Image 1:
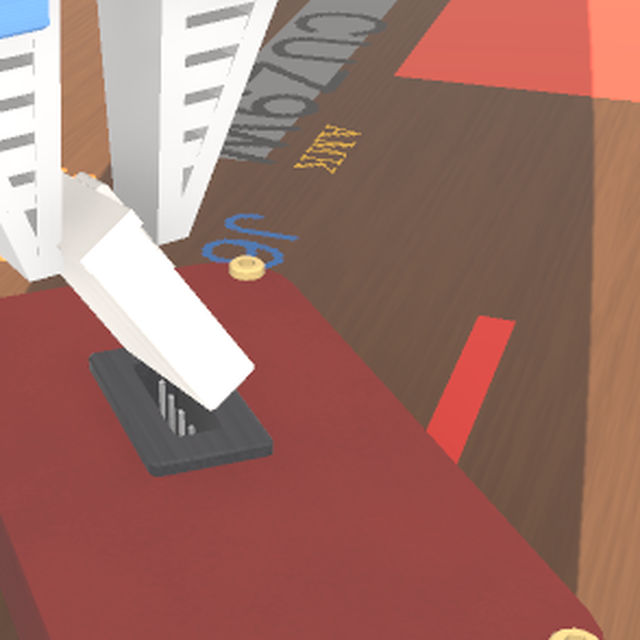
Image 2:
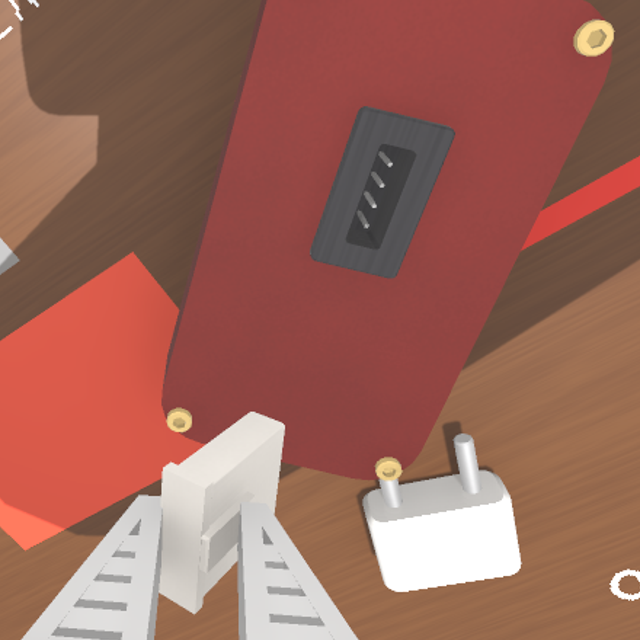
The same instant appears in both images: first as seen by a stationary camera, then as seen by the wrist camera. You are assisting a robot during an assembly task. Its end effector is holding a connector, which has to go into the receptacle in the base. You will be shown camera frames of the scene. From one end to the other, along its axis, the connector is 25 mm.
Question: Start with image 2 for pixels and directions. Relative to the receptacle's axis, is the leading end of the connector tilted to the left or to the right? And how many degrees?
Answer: right, 27.4°
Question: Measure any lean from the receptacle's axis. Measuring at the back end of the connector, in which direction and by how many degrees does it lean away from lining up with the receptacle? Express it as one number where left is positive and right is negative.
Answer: +27.4°
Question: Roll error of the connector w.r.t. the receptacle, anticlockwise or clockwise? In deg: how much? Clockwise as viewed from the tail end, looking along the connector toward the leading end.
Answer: anticlockwise, 12.2°
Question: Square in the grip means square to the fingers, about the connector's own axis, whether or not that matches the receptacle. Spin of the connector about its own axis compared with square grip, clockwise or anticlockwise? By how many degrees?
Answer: clockwise, 2.5°
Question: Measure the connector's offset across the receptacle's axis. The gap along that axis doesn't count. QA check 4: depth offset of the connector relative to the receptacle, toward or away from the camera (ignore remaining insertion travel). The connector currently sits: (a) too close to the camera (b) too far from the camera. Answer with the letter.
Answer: b
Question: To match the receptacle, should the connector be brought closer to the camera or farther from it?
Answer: Closer
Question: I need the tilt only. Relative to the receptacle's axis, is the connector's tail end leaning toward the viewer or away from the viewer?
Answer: toward
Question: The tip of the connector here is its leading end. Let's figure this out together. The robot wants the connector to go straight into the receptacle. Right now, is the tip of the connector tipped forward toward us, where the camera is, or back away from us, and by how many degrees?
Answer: Back away from us, 19.6 degrees.
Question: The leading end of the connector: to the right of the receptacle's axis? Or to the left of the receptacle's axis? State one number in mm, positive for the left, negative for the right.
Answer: 32.6
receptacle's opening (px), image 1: [175, 394]
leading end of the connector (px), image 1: [188, 358]
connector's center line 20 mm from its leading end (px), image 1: [84, 237]
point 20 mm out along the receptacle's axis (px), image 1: [172, 271]
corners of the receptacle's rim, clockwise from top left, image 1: [130, 364], [175, 356], [224, 427], [176, 436]
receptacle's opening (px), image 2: [379, 198]
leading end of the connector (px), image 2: [262, 467]
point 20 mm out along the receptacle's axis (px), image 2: [406, 237]
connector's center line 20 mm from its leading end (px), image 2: [196, 526]
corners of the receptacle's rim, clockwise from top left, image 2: [380, 142], [418, 151], [378, 250], [344, 242]
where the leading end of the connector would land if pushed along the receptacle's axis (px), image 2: [254, 365]
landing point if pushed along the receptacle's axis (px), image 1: [194, 596]
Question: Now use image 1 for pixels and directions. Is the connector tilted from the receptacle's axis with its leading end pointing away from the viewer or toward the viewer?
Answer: away
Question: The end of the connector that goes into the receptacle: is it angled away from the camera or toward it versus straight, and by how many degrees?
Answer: Away from the camera, 11.2°
